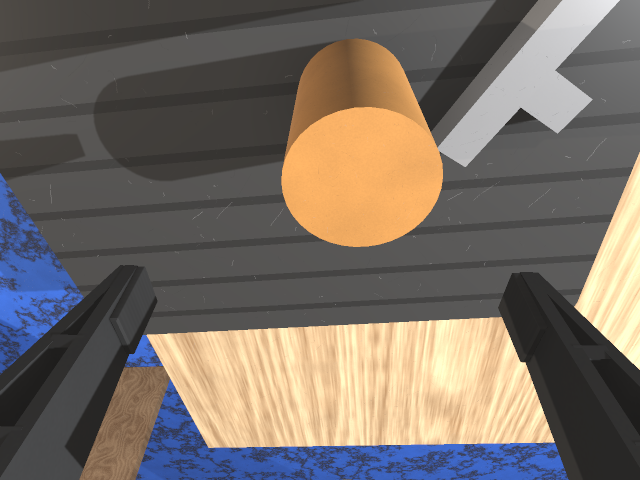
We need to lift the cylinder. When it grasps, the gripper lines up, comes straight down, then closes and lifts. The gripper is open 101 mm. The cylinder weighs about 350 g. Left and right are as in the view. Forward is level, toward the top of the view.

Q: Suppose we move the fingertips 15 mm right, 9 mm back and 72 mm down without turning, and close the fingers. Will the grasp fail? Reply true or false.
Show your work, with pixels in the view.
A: Open fingertips: (246, 182) and (478, 185)
Their height above the table: 101 mm
Way in: clear.
The fingers overlap it by 3 mm from their tips.
Width at the pads: 68 mm
Once gripped, the pads press on it head-on.
Weight: about 350 g
Center of mass: (356, 133), 1 mm horizontally from the middle of where it's gripped
The pads can hold that.
Answer: false
